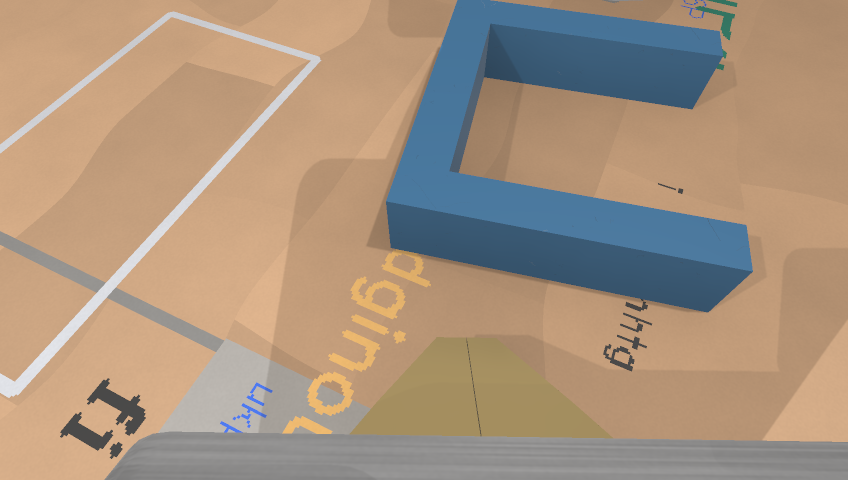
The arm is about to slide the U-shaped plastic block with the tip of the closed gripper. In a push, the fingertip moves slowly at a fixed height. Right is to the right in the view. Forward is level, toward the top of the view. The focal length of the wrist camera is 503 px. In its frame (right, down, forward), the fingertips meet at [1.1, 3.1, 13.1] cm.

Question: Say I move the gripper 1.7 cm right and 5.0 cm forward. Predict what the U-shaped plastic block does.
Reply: It slides along with almost no turn.
